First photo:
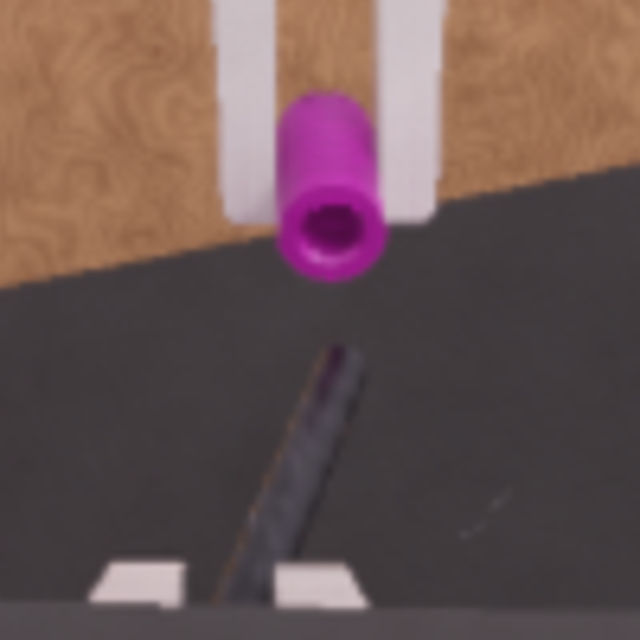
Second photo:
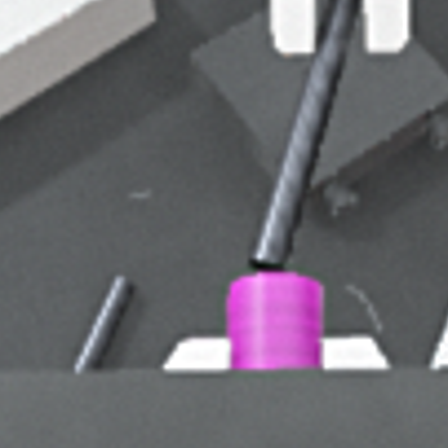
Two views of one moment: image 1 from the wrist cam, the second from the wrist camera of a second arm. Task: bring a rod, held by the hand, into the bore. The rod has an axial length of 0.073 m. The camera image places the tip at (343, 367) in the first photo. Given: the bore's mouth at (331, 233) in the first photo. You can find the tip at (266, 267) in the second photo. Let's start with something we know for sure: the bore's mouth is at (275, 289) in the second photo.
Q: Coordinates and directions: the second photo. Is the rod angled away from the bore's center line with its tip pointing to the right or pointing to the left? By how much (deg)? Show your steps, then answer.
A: Tip at (266, 267)
30 mm back along its center line: (314, 103)
If it were straight, that would be at (264, 97)
The difference has a component of 49.4 px to the right
At about 6.04 px/mm, that's 49.4 / 6.04 = 8.2 mm
Its back end leans asin(8.2 / 30) = 16° that way, so its tip points to the left
Answer: 16° left
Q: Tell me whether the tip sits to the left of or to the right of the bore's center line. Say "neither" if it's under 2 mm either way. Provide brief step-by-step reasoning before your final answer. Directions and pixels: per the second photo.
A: Tip at (266, 267), bore at (275, 289)
Gap along the axis ≈ 8.0 mm
Pushed straight in, it lands at (267, 318)
Its miss has a component of 8.4 px to the left
Scale that way ≈ 6.89 px/mm
Offset = 8.4 / 6.89 = 1.2 mm
Answer: neither
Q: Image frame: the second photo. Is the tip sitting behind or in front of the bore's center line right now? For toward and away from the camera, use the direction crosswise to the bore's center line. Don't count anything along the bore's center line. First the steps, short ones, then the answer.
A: The second photo: tip at (266, 267), bore at (275, 289)
The first photo: tip at (343, 367), bore at (331, 233)
Let g be the gap along the axis, d the offset away from the second photo's camera, and s the offset to the right in the second photo
s ≈ -1.2 mm
In the second photo it looks 3.3 mm out along the axis: 0.95 g - 0.32 d = 3.3
In the first photo it looks 15.6 mm out along the axis: 0.5 g + 0.86 d - 0.07 s = 15.6
Solving: g = 8.0 mm, d = 13.4 mm
Answer: behind
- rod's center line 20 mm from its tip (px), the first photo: (300, 472)
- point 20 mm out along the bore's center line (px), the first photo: (339, 327)
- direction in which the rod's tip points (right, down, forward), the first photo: [0.27, -0.47, 0.84]
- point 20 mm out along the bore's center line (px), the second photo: (273, 160)
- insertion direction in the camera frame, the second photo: [0.01, 0.88, -0.47]
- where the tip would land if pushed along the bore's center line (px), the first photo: (340, 329)
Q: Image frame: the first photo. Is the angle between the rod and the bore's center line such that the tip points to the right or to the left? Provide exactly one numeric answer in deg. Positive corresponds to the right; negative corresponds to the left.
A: 16
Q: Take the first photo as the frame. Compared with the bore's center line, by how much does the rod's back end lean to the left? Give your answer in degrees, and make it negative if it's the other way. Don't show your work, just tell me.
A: 16
